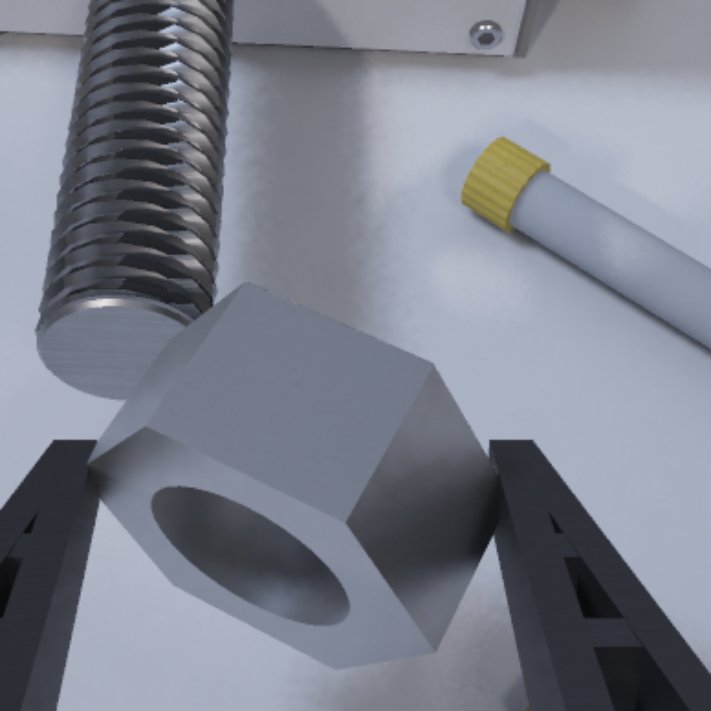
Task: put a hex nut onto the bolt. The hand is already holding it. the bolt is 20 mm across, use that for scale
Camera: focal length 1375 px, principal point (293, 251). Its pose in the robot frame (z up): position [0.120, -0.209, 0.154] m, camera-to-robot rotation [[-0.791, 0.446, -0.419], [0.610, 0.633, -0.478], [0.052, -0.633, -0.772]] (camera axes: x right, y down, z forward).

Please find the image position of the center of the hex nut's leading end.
(334, 413)
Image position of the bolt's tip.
(123, 355)
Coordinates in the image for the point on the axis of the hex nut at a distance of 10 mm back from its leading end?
(285, 496)
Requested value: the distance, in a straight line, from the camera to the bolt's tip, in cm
15.3 cm
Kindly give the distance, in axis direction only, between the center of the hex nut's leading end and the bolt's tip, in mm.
14.8
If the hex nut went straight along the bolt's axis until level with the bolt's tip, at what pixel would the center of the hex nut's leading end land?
(333, 291)
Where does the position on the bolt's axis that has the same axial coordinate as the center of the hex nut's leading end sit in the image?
(110, 473)
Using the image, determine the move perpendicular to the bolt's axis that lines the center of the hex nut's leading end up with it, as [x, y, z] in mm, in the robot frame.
[17.5, -13.8, -13.1]
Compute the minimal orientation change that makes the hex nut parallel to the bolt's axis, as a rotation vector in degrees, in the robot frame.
[3, -2, 27]
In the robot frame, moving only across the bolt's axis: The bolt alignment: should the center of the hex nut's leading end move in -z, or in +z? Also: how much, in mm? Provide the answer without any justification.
13.1 mm -z
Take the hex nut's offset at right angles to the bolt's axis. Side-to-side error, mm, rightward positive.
22.0 mm
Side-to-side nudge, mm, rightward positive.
-22.0 mm
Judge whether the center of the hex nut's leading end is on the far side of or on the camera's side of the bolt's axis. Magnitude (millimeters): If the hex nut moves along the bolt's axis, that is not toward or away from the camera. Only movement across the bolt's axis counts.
13.5 mm to the camera's side
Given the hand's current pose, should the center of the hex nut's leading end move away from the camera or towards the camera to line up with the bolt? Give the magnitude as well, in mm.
13.5 mm away
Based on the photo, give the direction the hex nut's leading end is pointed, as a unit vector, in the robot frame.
[-0.91, -0.41, 0.06]
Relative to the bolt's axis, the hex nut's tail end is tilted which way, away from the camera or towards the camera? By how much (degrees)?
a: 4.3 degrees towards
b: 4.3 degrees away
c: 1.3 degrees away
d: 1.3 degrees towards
b
